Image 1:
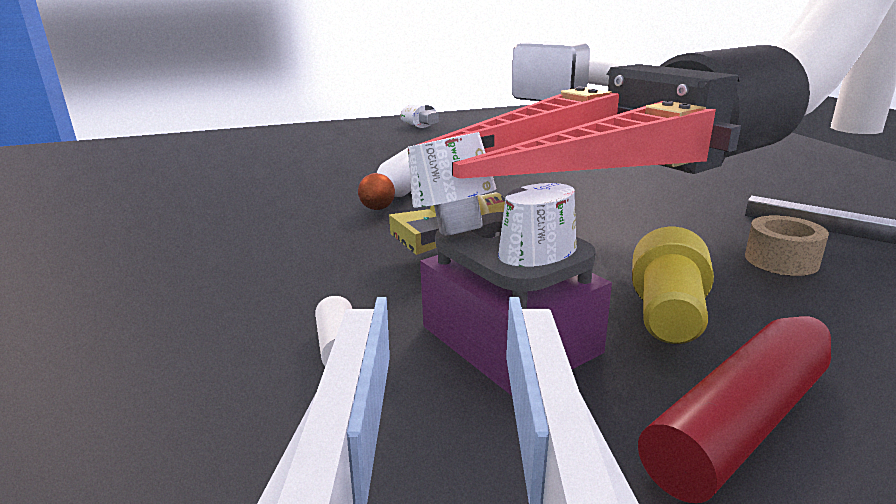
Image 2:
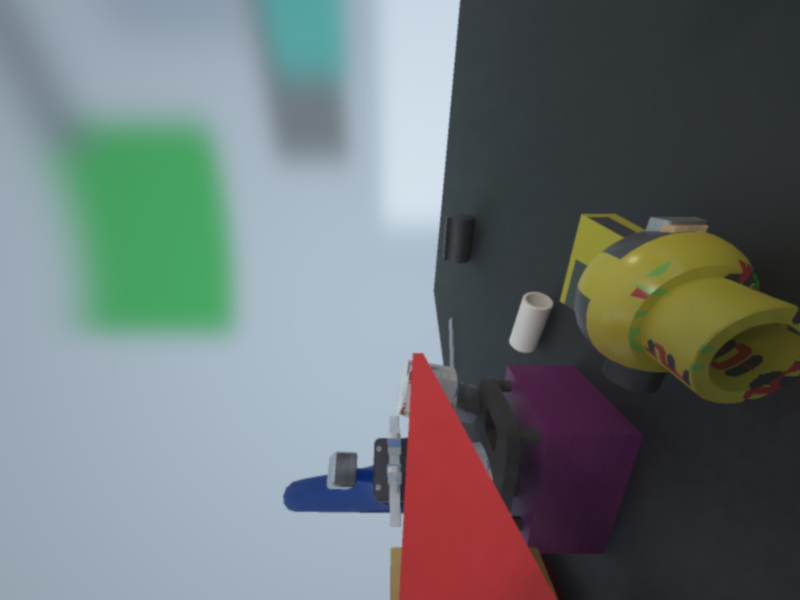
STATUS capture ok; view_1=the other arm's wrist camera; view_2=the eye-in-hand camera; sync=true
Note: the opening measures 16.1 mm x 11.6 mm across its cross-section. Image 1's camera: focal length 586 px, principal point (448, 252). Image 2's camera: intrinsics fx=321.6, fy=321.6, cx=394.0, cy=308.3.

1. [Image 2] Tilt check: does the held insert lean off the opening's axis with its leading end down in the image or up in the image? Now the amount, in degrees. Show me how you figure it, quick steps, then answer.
Leading end at (474, 405)
30 mm back along its center line: (410, 387)
If it were straight, that would be at (407, 404)
The difference has a component of 16.2 px up in the image
At about 2.31 px/mm, that's 16.2 / 2.31 = 7.0 mm
Its back end leans asin(7.0 / 30) = 13° that way, so its leading end points down in the image
So: 13° down
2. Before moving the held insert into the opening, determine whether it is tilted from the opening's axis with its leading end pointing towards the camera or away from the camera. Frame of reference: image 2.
away
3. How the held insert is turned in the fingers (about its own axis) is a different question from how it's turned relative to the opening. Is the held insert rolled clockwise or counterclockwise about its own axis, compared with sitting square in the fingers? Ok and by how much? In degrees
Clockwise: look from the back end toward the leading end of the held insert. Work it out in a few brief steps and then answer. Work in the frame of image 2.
Across its leading end, its midline runs from (473, 391) to (475, 419)
Square in the fingers, that would run from (470, 395) to (477, 415)
So it's rolled about 20° clockwise
So: 20° clockwise
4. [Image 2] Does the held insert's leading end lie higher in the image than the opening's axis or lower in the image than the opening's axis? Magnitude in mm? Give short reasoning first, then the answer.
Leading end at (474, 405), opening at (490, 429)
Gap along the axis ≈ 3.4 mm
Pushed straight in, it lands at (481, 405)
Its miss has a component of 24.2 px up in the image
Scale that way ≈ 2.46 px/mm
Offset = 24.2 / 2.46 = 9.8 mm
So: 9.8 mm higher
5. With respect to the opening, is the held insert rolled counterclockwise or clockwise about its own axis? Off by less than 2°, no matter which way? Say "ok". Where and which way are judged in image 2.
clockwise
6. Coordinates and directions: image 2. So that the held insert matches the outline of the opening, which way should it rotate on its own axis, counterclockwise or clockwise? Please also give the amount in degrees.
21° counterclockwise
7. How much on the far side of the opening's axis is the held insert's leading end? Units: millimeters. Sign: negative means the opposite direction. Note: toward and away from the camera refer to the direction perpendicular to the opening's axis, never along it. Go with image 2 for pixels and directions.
11.3
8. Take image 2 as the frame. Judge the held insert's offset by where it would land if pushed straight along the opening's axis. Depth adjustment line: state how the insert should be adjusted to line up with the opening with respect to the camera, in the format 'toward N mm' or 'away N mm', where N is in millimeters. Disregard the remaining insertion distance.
toward 11.3 mm
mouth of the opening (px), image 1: (493, 229)
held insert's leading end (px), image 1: (461, 230)
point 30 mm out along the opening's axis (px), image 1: (494, 153)
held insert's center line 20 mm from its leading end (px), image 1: (450, 176)
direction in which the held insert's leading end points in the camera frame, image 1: [0.20, 0.96, 0.19]
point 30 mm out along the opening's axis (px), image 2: (416, 428)
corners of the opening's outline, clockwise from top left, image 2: (486, 405), (497, 431), (494, 455), (484, 427)
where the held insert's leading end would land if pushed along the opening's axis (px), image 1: (461, 238)
